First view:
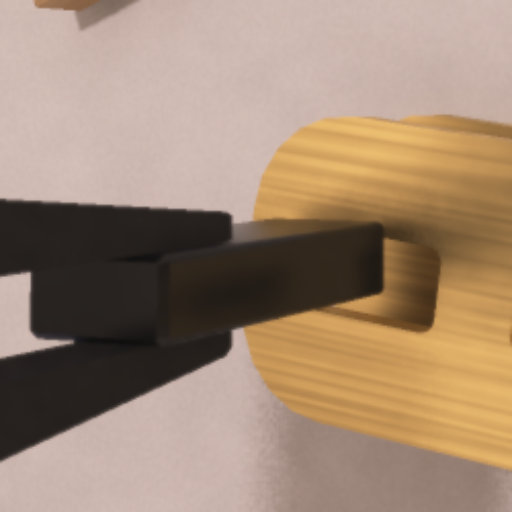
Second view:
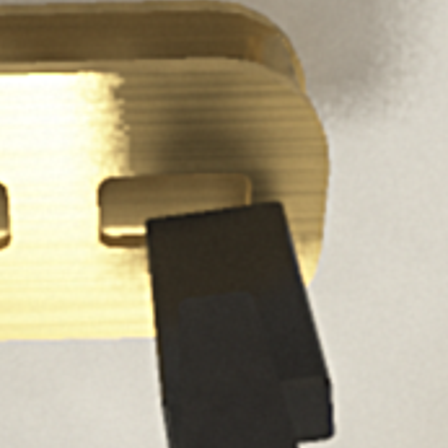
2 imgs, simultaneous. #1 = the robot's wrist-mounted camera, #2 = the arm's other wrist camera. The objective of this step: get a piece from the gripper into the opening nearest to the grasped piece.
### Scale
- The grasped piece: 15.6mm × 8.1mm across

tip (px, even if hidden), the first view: (329, 255)
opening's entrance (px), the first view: (372, 279)
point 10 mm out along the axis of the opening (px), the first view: (310, 293)
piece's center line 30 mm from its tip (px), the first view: (96, 297)
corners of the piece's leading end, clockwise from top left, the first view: (276, 223), (383, 226), (382, 287), (276, 282)
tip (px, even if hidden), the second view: (215, 235)
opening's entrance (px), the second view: (173, 211)
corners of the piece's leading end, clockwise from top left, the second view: (149, 219), (277, 202), (281, 251), (156, 268)
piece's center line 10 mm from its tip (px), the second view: (225, 289)
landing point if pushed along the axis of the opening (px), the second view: (214, 226)
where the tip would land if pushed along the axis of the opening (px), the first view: (339, 253)
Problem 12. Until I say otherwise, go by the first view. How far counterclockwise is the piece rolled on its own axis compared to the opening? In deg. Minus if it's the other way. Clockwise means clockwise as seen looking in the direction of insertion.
7.7
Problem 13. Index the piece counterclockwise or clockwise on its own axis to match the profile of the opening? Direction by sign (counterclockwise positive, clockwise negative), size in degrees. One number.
-7.7
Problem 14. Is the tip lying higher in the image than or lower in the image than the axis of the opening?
higher
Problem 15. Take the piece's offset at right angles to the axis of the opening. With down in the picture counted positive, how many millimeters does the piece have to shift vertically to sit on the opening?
4 mm
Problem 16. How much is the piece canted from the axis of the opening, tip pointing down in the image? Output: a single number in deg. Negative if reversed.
0.0
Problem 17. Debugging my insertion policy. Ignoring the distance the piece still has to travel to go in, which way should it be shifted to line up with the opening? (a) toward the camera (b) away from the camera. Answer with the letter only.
a
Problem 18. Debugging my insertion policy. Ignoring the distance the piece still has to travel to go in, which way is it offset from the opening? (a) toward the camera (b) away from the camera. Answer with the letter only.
b
